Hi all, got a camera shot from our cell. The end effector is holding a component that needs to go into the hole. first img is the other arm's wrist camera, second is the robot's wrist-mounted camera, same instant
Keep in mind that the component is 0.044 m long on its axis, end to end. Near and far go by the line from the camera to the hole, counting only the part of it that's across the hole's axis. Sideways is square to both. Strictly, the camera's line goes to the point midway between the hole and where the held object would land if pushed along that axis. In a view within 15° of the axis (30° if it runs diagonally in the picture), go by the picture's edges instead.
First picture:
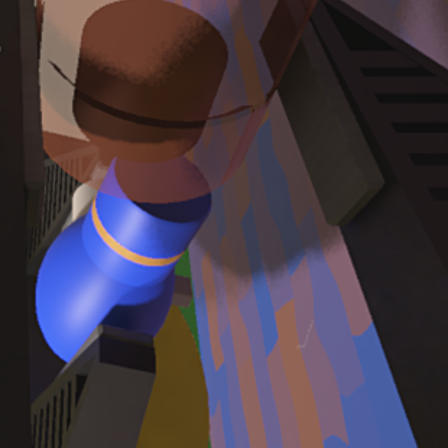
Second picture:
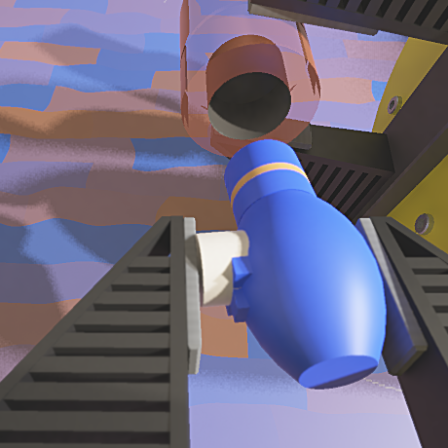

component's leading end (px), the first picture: (162, 180)
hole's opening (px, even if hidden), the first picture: (137, 110)
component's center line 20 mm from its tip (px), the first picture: (117, 261)
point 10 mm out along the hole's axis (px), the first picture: (125, 158)
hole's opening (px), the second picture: (249, 108)
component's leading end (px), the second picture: (259, 169)
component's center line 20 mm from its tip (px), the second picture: (287, 242)
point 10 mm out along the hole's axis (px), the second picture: (253, 144)
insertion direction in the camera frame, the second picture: [0.01, -0.87, 0.50]
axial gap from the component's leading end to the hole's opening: 11.6 mm
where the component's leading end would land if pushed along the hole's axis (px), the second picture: (253, 129)
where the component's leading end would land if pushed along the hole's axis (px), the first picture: (180, 126)
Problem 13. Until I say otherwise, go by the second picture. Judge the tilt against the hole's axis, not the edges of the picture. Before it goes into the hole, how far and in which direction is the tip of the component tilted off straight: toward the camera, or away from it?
8° away from the camera
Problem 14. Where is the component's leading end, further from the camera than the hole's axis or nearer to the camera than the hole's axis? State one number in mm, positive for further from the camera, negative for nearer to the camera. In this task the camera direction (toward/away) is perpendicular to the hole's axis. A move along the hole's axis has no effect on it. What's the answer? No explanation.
5.7
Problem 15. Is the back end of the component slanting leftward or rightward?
It slants rightward.
